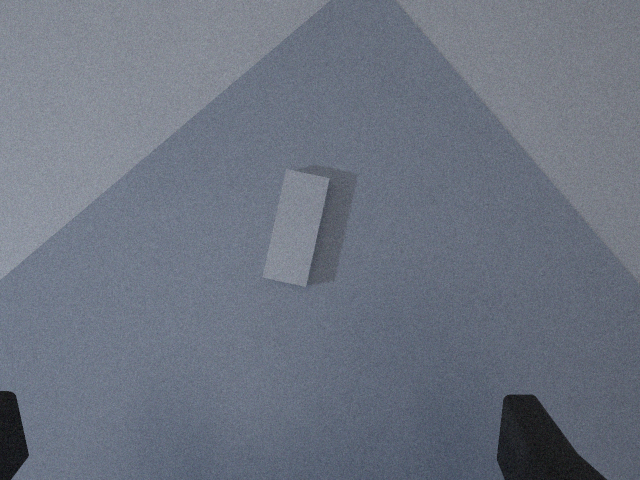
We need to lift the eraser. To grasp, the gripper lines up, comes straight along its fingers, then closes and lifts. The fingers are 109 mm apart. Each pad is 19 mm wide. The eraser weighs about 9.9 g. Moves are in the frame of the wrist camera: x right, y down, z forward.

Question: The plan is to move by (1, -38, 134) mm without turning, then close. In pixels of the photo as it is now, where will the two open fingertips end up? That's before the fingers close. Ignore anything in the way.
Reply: (175, 251) and (410, 250)

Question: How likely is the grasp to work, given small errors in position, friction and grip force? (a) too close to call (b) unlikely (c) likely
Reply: a
